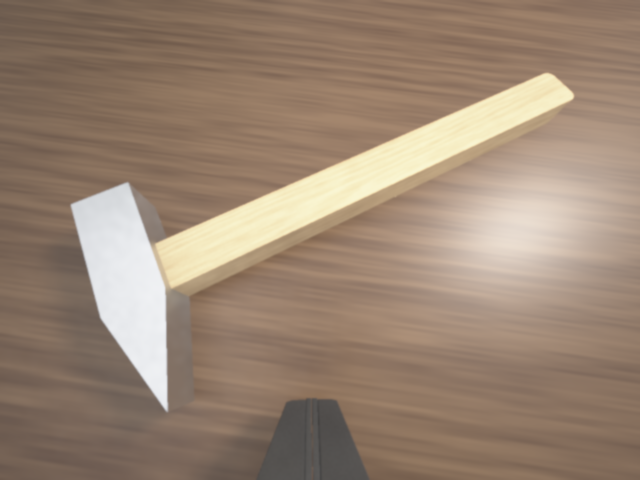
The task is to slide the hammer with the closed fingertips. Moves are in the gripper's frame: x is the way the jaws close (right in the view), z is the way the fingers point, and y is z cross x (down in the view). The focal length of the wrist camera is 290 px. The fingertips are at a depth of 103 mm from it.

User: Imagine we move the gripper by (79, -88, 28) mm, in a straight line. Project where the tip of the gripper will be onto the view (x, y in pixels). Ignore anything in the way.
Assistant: (502, 159)

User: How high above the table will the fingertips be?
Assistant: 32 mm

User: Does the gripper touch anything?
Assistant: No

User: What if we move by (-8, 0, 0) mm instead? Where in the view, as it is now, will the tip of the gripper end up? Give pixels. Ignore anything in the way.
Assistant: (287, 408)

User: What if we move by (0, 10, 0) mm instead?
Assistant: (312, 432)

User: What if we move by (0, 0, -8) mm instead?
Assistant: (311, 427)

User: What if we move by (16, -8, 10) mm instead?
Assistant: (353, 369)
